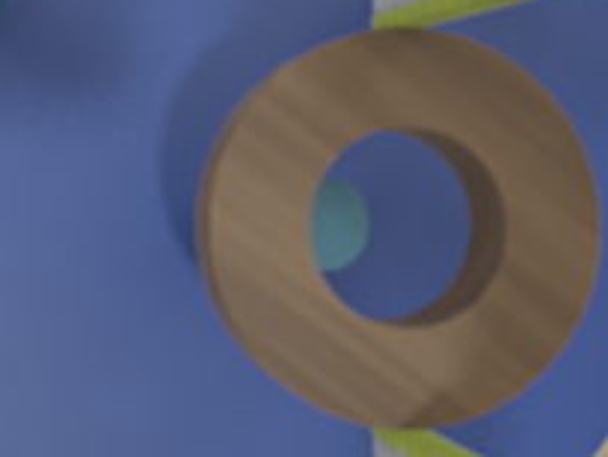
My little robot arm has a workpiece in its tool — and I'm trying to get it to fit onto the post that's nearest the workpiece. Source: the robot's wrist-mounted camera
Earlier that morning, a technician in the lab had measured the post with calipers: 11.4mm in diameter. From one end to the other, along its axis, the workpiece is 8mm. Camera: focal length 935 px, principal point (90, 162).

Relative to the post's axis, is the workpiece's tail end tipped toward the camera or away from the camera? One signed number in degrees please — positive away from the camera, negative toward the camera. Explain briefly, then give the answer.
If it were straight, the workpiece would be seen about 27° from end-on
It's seen about 22° from end-on
Its tail end leans 27 - 22 = 5° toward the camera, so its leading end points away from the camera
=> -5
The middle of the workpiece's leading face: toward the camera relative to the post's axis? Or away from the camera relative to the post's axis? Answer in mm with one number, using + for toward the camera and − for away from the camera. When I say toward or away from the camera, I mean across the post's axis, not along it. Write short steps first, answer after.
Leading end at (379, 224), post at (324, 223)
Gap along the axis ≈ 4.0 mm
Pushed straight on, it lands at (363, 224)
Its miss has a component of 38.3 px away from the camera
Scale that way ≈ 7.74 px/mm
Offset = 38.3 / 7.74 = 4.9 mm
=> -4.9
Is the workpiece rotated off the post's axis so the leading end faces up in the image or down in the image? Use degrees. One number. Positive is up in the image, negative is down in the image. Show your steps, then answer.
Leading end at (379, 224)
10 mm back along its center line: (415, 227)
If it were straight, that would be at (424, 225)
The difference has a component of 2.7 px down in the image
At about 9.42 px/mm, that's 2.7 / 9.42 = 0.3 mm
Its tail end leans asin(0.3 / 10) = 2° that way, so its leading end points up in the image
=> 2
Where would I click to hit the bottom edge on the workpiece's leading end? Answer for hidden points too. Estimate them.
(376, 412)
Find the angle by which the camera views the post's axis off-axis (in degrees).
24
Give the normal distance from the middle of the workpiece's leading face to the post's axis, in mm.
4.9
